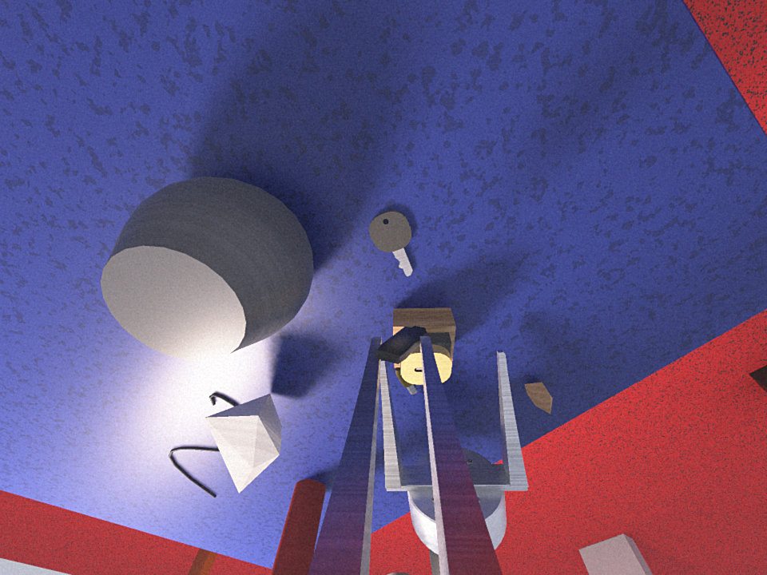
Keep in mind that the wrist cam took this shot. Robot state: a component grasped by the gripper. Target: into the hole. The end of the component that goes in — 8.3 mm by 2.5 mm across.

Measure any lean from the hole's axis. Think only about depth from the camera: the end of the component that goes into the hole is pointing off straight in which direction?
Away from the camera
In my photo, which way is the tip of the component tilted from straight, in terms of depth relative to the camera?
Away from the camera
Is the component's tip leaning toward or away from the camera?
It's leaning away from the camera.
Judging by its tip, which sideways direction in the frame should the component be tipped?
Left
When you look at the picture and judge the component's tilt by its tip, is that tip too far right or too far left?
The tip is too far right.
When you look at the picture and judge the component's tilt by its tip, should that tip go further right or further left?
The tip should go further left.
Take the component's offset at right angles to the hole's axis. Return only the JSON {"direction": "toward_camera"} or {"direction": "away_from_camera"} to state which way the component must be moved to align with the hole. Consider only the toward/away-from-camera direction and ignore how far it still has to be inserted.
{"direction": "away_from_camera"}
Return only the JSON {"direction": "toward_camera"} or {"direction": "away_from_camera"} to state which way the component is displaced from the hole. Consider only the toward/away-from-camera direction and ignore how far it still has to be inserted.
{"direction": "toward_camera"}
